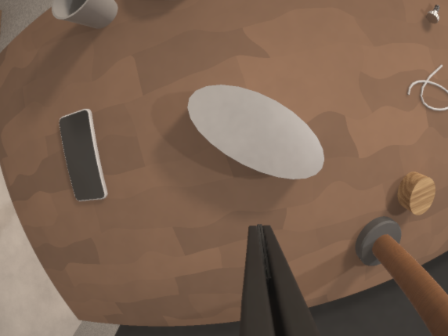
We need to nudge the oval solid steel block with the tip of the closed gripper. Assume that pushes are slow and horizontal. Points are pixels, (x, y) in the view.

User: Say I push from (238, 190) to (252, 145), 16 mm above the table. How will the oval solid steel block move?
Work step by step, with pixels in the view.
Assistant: In the view, it goes mostly up.
The center of mass is at (257, 131).
The push's line passes through the center of mass.
Pushing up, through the center of mass, slides it with almost no turn.
Answer: It slides along with almost no turn.
